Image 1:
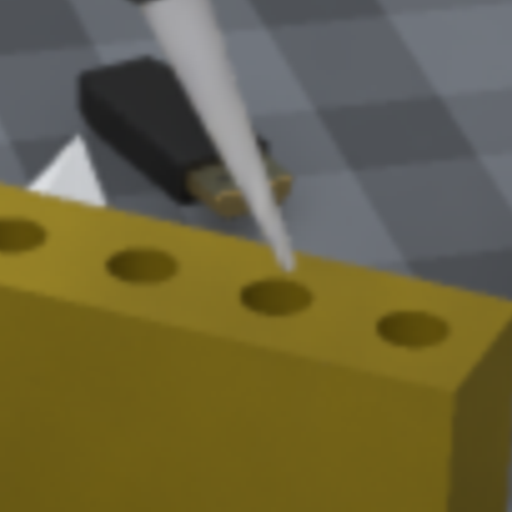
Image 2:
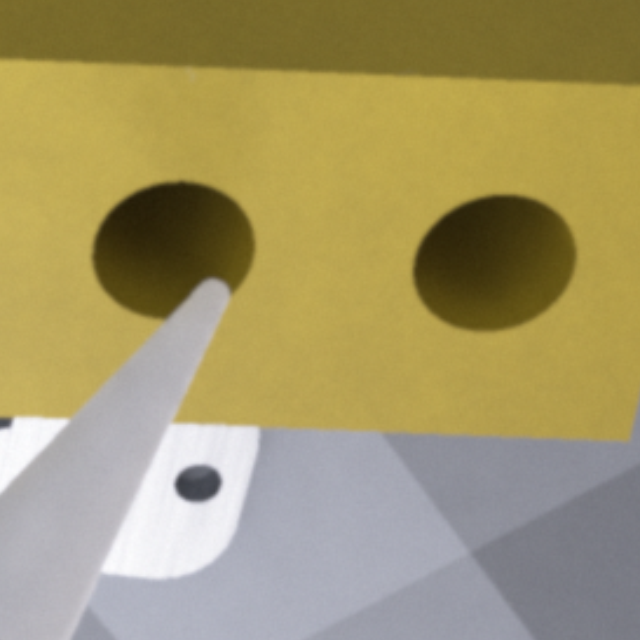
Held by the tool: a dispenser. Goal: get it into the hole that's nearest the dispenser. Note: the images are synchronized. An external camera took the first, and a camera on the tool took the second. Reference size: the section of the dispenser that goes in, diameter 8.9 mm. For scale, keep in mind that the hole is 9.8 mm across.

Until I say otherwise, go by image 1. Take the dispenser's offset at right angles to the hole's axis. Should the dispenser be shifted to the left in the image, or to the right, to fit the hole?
It should be shifted to the left.
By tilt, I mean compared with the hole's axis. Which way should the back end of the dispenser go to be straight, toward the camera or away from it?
Toward the camera, by 11°.
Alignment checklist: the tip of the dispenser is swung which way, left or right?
right
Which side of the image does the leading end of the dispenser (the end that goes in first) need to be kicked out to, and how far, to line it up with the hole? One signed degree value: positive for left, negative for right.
25°
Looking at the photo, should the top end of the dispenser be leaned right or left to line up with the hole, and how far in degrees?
Right, 25°
